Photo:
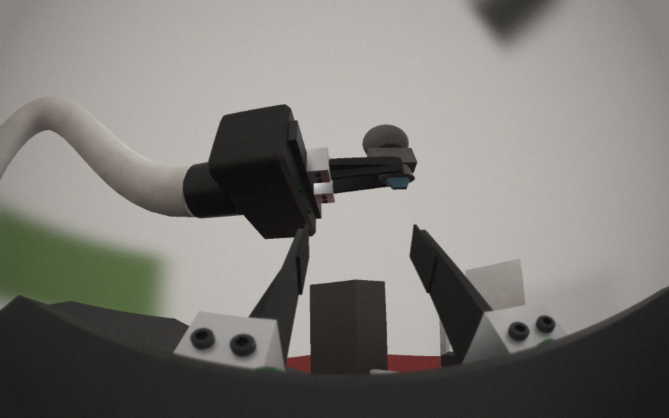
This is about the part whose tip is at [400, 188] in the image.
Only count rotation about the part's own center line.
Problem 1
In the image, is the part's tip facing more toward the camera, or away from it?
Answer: toward
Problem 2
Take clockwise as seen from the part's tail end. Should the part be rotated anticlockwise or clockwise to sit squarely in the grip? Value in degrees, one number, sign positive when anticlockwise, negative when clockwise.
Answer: -8
